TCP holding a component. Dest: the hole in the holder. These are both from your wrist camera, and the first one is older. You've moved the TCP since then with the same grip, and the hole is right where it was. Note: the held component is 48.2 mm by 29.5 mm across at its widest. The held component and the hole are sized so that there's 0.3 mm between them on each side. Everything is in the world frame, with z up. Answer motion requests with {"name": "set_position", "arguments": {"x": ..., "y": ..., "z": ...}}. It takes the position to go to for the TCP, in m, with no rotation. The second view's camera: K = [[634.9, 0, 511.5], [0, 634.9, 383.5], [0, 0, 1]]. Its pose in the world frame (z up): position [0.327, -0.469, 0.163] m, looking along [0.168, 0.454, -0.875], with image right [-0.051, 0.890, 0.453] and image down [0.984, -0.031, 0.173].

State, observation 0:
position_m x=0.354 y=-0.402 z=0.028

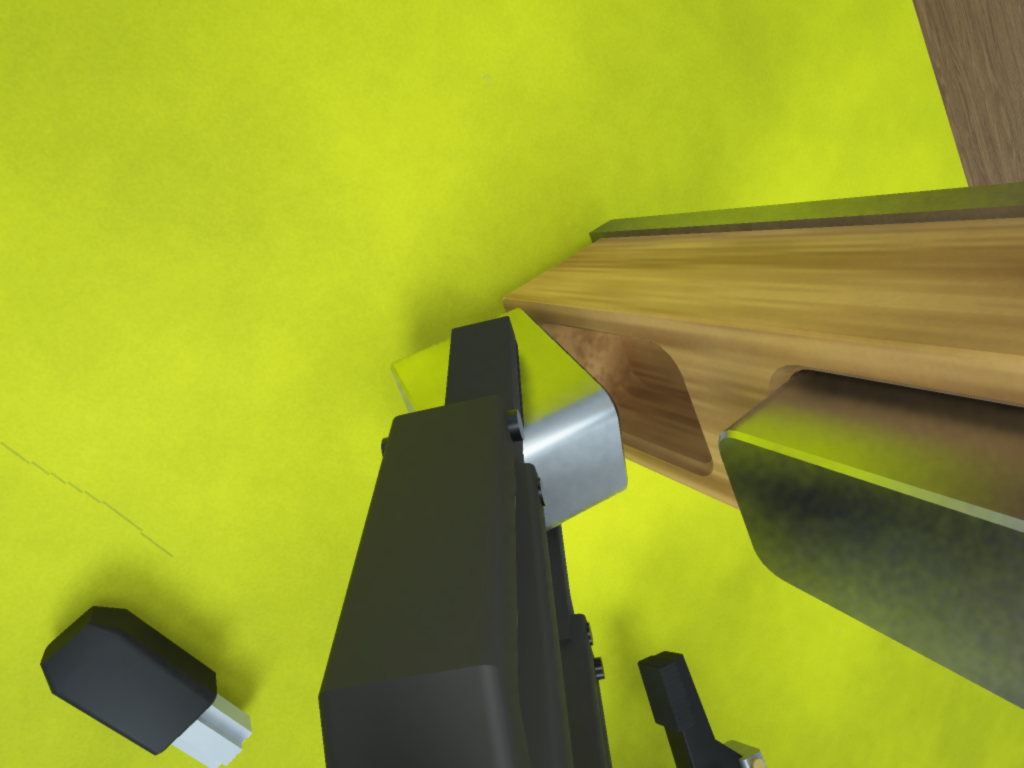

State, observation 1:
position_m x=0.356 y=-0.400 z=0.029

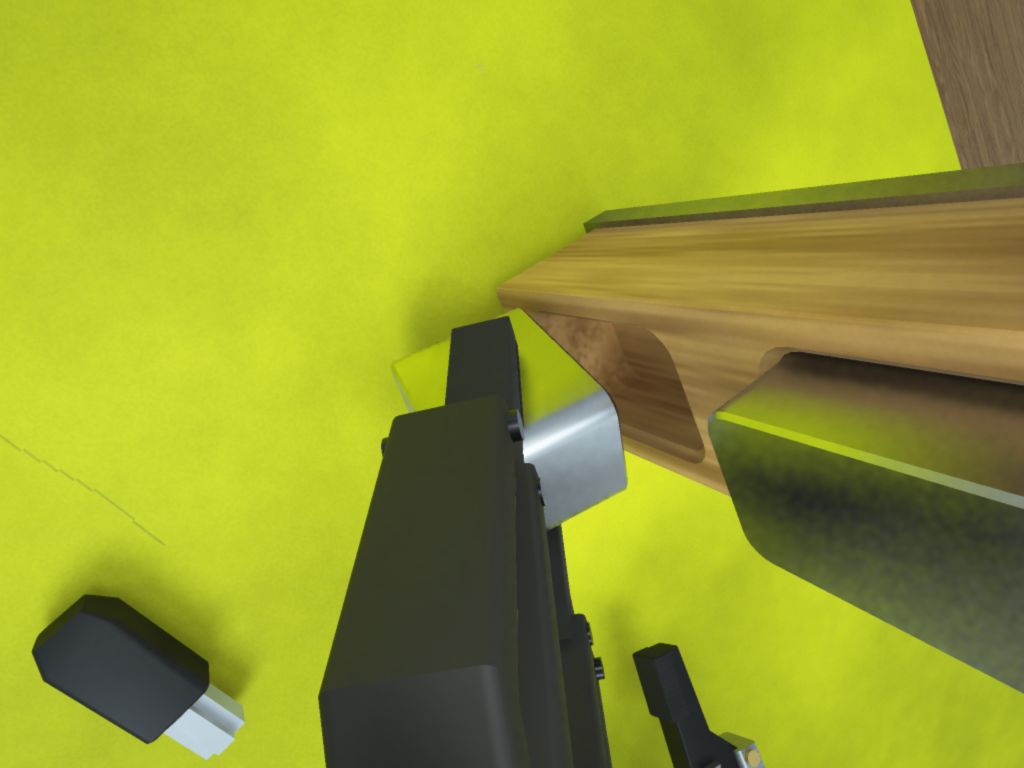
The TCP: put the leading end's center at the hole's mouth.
{"name": "set_position", "arguments": {"x": 0.352, "y": -0.394, "z": 0.036}}
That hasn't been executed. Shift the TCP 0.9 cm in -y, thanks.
{"name": "set_position", "arguments": {"x": 0.356, "y": -0.409, "z": 0.029}}
